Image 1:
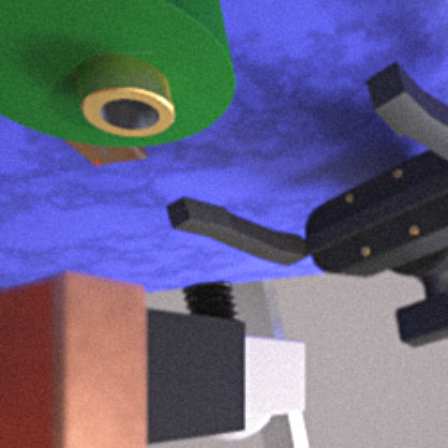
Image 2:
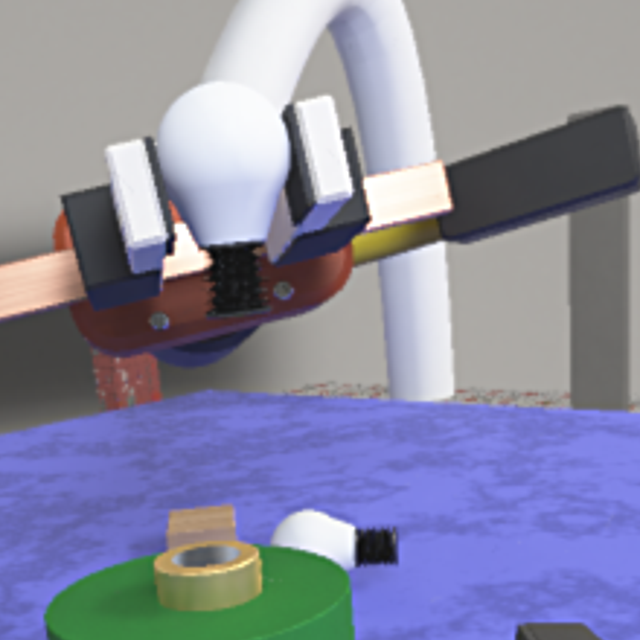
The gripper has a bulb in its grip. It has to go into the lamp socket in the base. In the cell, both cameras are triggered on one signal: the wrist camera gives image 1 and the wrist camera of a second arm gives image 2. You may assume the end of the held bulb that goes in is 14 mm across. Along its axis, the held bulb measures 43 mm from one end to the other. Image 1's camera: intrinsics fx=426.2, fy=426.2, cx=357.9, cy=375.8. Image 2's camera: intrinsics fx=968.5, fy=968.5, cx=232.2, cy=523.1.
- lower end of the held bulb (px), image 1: [207, 286]
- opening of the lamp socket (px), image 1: [130, 115]
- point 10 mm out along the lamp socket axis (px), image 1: [138, 151]
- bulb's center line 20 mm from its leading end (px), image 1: [222, 357]
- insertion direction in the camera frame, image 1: [-0.19, -0.98, -0.07]
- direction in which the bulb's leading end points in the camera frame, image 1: [-0.19, -0.98, -0.07]
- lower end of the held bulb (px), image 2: [238, 314]
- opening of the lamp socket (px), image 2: [205, 556]
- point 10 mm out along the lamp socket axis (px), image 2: [200, 511]
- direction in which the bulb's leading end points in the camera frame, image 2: [0.11, 0.96, 0.27]
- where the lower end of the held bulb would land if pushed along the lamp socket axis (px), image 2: [263, 553]
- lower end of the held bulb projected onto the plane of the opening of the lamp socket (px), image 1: [167, 99]
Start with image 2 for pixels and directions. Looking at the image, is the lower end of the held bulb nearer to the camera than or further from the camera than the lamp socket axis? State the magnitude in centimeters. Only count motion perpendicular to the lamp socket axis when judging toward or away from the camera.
nearer, 0.25 cm
